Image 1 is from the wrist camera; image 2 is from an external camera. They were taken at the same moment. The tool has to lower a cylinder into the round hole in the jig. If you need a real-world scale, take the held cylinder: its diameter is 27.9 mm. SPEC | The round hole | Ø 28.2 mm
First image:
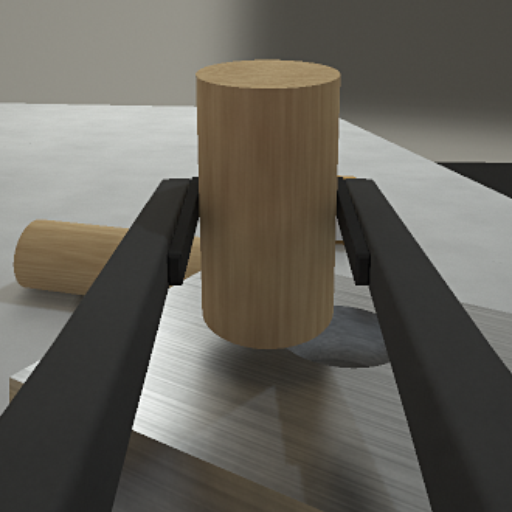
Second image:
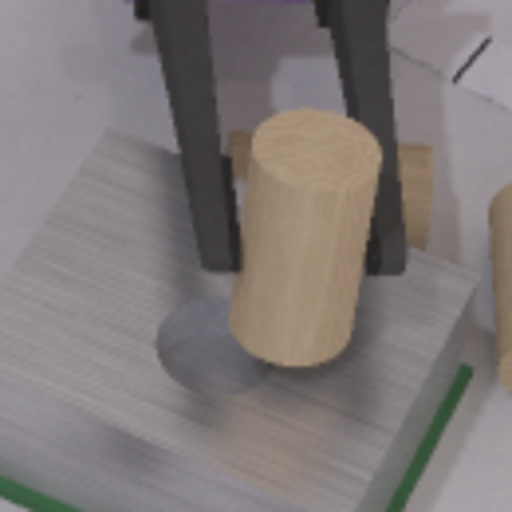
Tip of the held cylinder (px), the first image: (267,306)
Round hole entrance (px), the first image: (341,333)
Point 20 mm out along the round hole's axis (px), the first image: (345,243)
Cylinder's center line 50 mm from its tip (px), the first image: (267,77)
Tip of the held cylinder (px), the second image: (290,323)
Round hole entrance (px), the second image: (217,346)
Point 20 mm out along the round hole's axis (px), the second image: (223,291)
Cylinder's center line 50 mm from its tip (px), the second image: (316,153)
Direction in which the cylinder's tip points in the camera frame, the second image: [-0.10, 0.74, 0.67]
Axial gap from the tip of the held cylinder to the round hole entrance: 6.1 mm
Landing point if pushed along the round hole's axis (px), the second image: (287,340)
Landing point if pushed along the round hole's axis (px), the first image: (266,334)
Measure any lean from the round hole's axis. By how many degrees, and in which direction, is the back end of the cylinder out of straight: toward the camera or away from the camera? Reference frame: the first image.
8.9°, toward the camera
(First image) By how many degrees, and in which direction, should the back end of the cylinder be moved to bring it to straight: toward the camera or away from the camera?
8.9°, away from the camera
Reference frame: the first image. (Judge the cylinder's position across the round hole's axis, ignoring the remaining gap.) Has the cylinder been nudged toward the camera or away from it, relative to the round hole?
Toward it
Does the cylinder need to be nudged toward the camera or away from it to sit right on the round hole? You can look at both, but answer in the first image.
Away from it
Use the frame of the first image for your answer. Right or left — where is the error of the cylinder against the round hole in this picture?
Left
